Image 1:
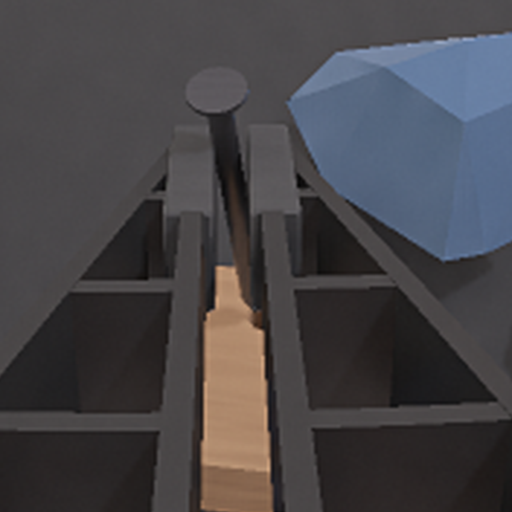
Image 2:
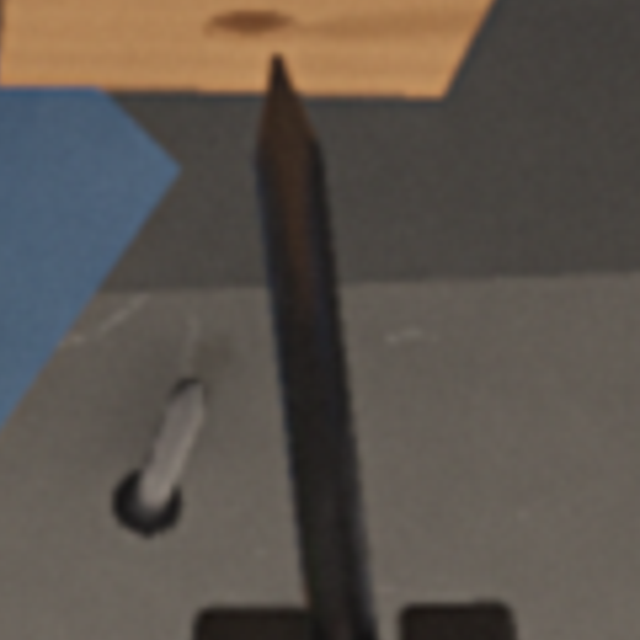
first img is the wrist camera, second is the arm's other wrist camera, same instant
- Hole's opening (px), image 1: (261, 317)
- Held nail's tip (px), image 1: (254, 311)
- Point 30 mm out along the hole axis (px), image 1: (263, 223)
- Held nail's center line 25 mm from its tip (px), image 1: (241, 233)
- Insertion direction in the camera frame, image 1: [0.03, 0.65, 0.76]
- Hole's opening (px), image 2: (251, 28)
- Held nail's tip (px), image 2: (276, 54)
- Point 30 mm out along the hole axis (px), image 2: (260, 539)
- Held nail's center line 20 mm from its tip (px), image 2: (315, 391)
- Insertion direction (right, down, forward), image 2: [-0.02, -0.98, 0.18]
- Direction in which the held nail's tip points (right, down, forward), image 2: [-0.11, -0.98, 0.17]
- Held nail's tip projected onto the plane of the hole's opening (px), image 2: (275, 30)
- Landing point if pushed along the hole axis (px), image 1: (254, 315)

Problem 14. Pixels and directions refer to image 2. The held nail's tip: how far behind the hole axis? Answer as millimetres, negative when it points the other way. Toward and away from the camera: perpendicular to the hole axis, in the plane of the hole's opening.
0.4

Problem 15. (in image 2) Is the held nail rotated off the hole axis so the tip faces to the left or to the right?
Left

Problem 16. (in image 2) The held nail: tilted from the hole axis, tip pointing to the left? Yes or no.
Yes

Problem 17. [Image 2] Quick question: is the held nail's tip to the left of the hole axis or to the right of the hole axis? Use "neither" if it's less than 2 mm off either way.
neither

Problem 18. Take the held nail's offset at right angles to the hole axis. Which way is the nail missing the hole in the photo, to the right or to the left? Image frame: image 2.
It's missing it to the right.

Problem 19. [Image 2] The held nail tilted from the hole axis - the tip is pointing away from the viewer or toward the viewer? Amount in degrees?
Toward, 1°
